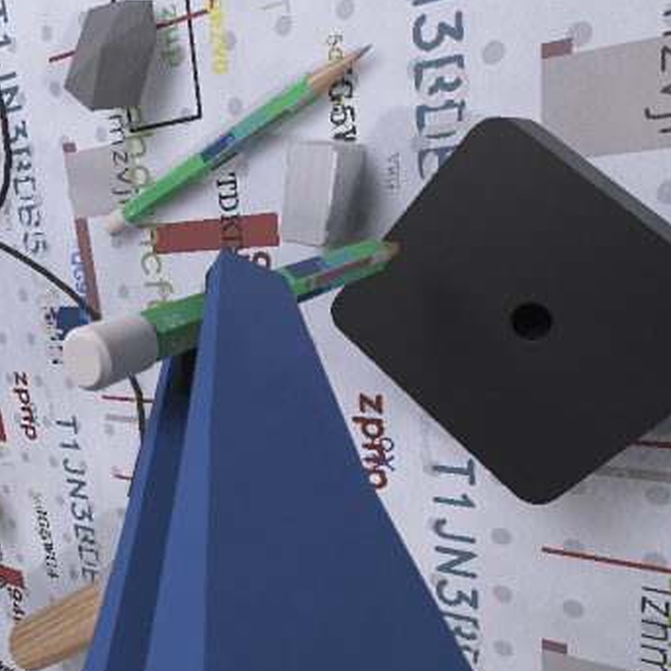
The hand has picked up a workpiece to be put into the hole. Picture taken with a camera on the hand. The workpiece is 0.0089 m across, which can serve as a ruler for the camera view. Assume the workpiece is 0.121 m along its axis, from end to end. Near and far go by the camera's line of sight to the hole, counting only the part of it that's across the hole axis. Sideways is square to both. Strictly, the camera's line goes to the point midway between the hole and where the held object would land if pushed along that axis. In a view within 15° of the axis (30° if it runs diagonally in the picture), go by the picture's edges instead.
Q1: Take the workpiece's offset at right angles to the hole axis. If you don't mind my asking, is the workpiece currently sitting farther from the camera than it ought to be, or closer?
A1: farther
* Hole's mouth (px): (530,322)
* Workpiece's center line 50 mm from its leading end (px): (316,276)
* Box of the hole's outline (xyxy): [510, 304, 550, 340]
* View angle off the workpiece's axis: 20.6 degrees
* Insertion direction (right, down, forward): [0.58, -0.27, 0.77]
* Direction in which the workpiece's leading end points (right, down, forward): [0.58, -0.27, 0.77]
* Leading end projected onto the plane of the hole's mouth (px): (412,241)
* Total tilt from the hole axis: 0.0 degrees
